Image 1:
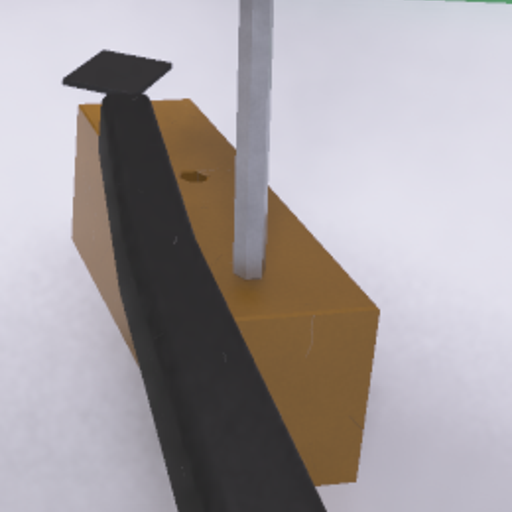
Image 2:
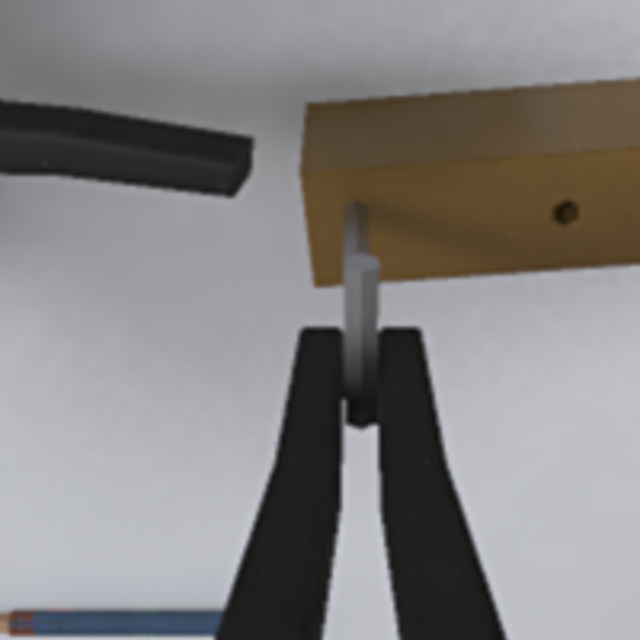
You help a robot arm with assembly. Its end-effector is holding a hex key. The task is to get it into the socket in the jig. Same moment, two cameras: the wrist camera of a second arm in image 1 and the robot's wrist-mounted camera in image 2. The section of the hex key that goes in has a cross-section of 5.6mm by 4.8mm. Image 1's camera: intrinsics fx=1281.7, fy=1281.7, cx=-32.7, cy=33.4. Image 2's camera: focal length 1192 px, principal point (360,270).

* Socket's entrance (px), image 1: (193,175)
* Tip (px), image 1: (249,273)
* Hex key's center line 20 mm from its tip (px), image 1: (252,164)
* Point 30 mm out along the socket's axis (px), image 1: (205,33)
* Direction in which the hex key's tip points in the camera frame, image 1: [0.04, 0.95, 0.32]
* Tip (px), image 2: (355,211)
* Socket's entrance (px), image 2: (567,213)
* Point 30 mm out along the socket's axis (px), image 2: (592,294)
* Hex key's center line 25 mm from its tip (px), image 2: (357,270)
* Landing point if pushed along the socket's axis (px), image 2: (355,206)
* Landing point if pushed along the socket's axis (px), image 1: (248,283)
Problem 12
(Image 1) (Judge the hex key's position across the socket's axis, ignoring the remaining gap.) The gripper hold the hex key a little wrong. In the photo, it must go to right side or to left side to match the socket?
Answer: Left side
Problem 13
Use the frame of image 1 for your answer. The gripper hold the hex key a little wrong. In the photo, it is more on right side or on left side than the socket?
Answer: Right side
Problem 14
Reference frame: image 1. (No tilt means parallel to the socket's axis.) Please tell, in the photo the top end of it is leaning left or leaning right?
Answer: left
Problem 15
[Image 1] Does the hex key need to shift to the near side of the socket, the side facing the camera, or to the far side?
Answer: far
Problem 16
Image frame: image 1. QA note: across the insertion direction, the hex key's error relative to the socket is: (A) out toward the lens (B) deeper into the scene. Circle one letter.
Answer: A
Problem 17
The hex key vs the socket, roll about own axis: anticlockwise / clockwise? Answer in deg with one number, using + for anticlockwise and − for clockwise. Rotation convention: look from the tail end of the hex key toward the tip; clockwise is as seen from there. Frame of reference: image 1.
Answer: -5
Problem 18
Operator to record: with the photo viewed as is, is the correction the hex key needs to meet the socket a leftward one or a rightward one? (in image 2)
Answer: Rightward
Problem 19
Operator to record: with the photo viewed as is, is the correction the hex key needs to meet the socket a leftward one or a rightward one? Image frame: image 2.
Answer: Rightward
